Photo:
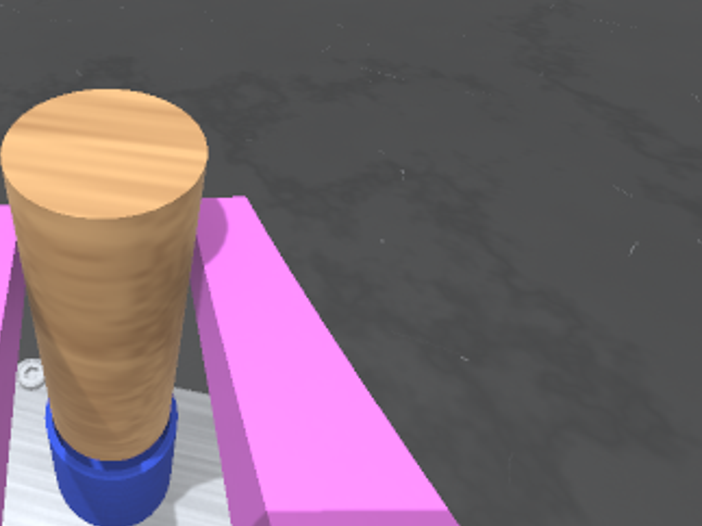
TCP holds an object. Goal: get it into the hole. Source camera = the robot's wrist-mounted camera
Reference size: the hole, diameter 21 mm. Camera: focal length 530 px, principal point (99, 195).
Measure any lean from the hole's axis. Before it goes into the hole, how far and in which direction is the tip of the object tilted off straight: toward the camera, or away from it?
3° away from the camera
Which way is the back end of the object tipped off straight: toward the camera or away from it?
The back end is tipped toward the camera.
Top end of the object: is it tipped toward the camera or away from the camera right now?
toward
